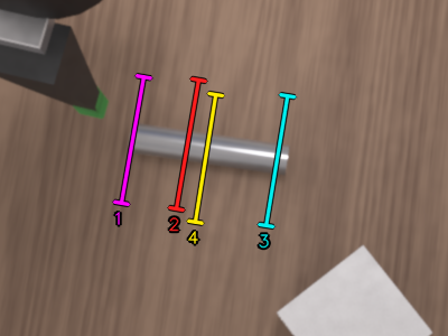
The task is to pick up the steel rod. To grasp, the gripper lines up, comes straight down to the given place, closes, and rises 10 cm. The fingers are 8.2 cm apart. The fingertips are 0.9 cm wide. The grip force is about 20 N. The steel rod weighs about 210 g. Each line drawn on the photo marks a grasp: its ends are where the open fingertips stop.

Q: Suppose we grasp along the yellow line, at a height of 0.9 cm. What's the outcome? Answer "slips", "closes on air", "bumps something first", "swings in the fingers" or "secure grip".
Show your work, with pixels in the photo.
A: Open fingertips: (195, 222) and (215, 94)
Way in: clear.
The fingers overlap it by 1.0 cm from their tips.
Width at the pads: 1.8 cm
Once gripped, the pads press on it head-on.
Weight: about 210 g
Center of mass: (210, 149), 0.2 cm horizontally from the middle of where it's gripped
The pads can hold that.
Answer: secure grip
